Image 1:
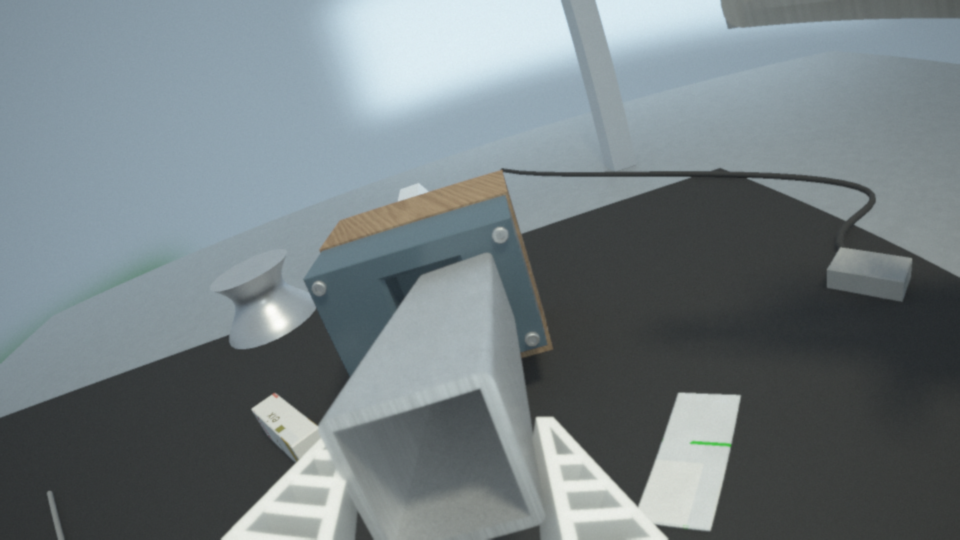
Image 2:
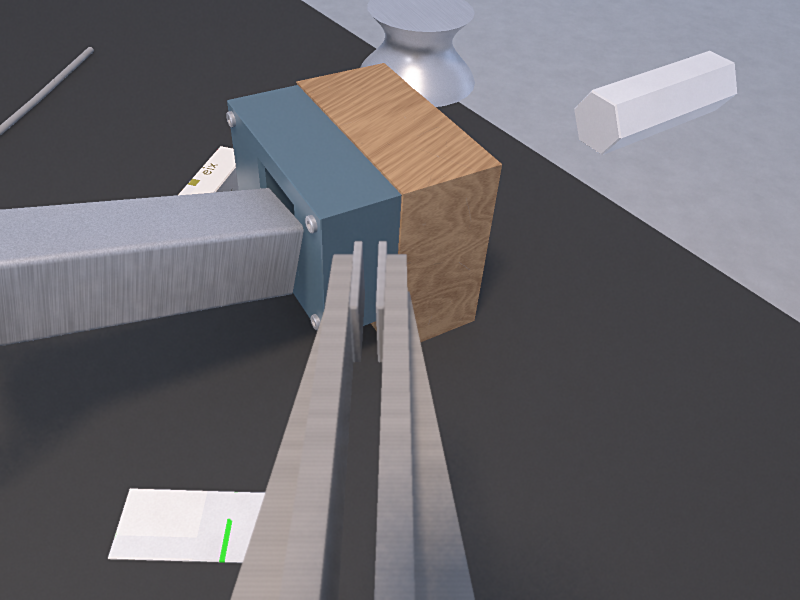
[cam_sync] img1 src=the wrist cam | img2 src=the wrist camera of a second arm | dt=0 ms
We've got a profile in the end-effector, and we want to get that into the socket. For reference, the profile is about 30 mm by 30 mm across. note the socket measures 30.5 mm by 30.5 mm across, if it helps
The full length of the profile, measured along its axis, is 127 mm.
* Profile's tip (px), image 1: (466, 300)
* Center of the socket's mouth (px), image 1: (432, 304)
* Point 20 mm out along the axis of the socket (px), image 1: (429, 329)
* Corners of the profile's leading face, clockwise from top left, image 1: (417, 276), (490, 251), (516, 323), (444, 347)
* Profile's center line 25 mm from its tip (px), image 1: (463, 316)
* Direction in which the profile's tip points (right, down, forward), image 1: [0.02, -0.17, 0.98]
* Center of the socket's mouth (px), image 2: (277, 216)
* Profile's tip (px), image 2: (279, 241)
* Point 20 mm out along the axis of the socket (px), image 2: (228, 231)
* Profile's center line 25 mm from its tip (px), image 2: (214, 249)
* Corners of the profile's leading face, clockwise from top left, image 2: (266, 185), (304, 227), (291, 296), (257, 253)
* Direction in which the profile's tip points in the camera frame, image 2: [0.80, -0.16, 0.57]
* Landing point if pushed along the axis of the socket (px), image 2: (293, 236)
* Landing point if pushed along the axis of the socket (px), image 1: (467, 293)
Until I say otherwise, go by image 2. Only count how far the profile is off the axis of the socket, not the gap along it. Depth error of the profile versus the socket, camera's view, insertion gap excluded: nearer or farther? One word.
nearer
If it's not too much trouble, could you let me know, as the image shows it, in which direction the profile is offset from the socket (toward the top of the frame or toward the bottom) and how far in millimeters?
Toward the bottom of the frame, 9 mm
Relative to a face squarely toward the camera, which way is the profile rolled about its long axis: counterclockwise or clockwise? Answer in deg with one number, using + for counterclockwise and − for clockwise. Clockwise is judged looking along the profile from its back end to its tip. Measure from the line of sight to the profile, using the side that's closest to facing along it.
-35.1
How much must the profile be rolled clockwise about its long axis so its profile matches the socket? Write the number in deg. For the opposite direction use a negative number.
+2.6
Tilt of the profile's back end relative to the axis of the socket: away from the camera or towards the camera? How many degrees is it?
10.7° towards
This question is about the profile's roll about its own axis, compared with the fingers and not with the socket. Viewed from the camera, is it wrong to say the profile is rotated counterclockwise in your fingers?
No
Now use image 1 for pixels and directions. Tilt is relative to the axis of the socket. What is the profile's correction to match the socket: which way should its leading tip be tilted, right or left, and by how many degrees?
Left, 3.2 degrees
